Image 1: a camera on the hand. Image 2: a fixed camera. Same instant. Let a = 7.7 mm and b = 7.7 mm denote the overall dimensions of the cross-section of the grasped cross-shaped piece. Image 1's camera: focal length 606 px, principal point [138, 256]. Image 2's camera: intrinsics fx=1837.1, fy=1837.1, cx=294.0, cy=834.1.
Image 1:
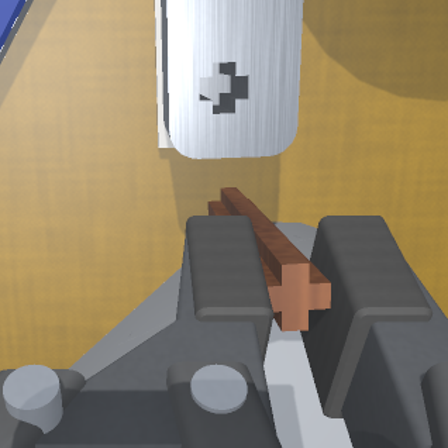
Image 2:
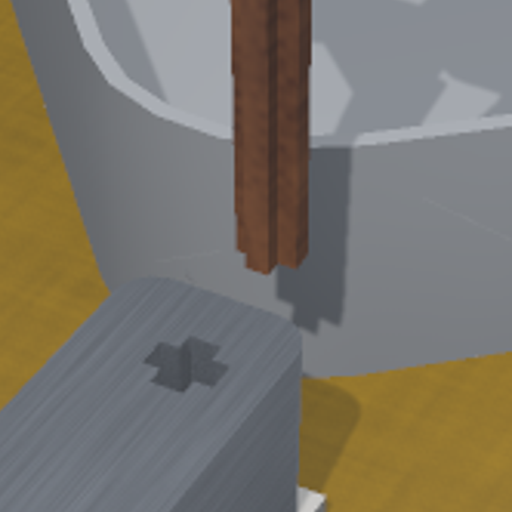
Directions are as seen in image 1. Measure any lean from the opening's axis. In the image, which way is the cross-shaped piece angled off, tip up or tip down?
Tip down
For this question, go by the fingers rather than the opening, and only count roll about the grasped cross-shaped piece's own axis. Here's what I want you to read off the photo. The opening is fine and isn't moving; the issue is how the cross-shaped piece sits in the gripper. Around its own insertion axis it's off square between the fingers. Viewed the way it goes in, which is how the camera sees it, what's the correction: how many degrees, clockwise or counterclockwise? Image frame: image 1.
3.7 degrees clockwise
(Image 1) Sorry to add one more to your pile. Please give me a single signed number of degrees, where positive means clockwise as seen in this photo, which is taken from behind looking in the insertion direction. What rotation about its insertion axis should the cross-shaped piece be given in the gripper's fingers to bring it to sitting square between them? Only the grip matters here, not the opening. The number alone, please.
3.7
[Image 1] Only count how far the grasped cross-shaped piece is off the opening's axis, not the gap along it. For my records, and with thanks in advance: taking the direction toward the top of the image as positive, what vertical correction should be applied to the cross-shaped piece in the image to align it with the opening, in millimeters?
+21.7 mm
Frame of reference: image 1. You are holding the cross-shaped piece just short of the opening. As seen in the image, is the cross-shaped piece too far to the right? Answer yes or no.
Yes
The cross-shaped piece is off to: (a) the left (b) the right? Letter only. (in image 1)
b
